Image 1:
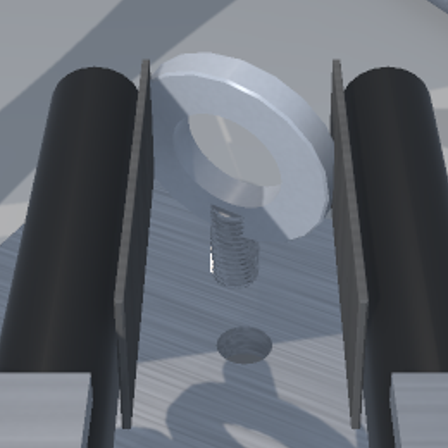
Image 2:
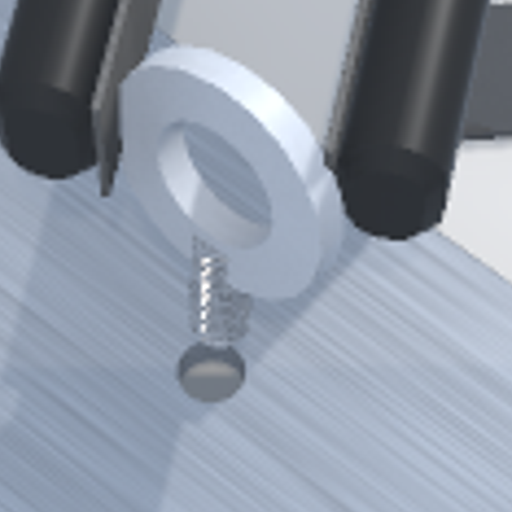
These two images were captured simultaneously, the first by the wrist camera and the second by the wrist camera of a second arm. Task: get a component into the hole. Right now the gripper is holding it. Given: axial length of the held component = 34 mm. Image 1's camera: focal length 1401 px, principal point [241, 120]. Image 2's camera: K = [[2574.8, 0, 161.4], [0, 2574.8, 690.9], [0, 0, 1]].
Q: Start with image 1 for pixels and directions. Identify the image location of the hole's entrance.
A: [244, 345]
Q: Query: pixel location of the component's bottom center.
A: [235, 271]
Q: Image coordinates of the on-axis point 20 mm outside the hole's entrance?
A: [244, 218]
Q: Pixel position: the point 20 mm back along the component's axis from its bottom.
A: [234, 159]
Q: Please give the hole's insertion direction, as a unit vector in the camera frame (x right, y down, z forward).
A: [0.00, 0.84, 0.54]
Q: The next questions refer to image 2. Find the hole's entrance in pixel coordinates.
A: [211, 371]
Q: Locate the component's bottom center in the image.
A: [219, 325]
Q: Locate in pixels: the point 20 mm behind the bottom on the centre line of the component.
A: [226, 185]
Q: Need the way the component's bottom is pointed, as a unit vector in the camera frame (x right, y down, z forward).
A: [-0.01, 0.52, 0.86]
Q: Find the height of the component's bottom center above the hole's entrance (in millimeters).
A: 11.6
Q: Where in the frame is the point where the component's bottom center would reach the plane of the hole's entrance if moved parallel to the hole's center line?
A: [221, 377]
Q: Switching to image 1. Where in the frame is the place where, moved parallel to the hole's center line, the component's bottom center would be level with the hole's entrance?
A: [235, 342]
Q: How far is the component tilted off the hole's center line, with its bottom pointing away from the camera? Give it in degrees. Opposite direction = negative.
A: 13
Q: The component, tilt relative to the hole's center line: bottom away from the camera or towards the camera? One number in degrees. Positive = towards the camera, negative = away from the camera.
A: -13
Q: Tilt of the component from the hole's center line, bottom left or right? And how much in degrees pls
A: 0°
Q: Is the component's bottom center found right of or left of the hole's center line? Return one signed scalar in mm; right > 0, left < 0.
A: -1.1
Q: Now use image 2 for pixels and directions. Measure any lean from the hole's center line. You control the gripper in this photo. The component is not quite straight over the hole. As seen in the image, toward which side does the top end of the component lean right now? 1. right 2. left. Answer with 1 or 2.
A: 1
